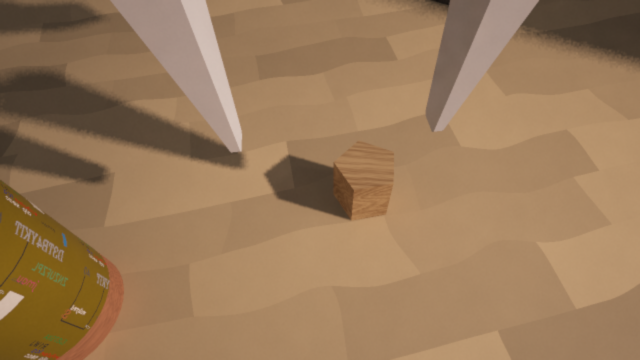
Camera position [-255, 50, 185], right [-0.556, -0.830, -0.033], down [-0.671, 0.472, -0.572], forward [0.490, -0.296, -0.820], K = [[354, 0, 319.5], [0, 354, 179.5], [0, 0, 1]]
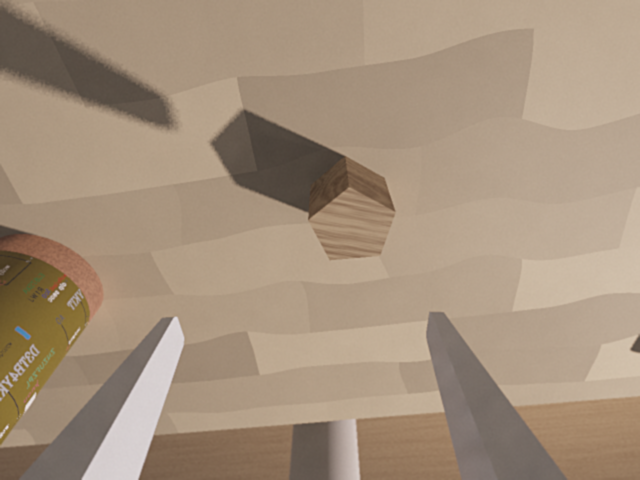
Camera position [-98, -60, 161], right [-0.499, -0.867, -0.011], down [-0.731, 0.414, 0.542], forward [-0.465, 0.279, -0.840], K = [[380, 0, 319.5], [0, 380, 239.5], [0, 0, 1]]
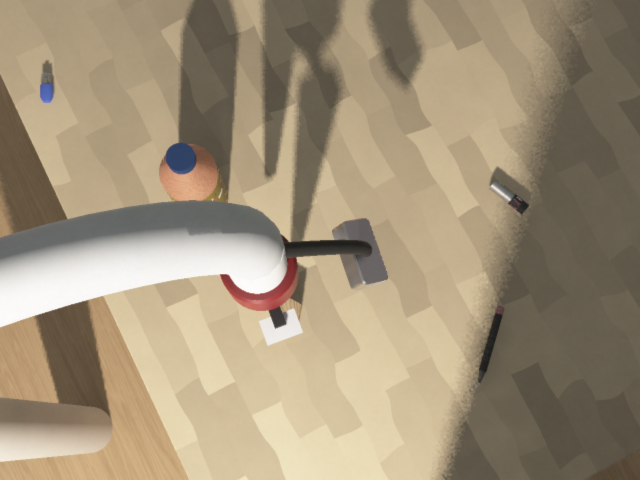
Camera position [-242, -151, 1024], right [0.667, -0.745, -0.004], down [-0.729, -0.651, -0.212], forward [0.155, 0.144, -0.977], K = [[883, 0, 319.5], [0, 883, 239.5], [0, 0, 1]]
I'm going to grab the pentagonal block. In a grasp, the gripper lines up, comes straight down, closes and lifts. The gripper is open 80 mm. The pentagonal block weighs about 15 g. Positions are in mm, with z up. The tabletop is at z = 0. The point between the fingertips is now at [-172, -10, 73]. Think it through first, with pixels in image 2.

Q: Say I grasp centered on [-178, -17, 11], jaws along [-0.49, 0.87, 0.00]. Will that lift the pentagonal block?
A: Open fingertips: [290, 286] and [380, 157]
Their height above the table: 11 mm
Way in: clear.
The fingers overlap it by 22 mm from their tips.
Width at the pads: 31 mm
Once gripped, the pads press on it head-on.
Weight: about 15 g
Center of mass: [350, 208], 1 mm horizontally from the middle of where it's gripped
The pads can hold that.
Answer: Yes
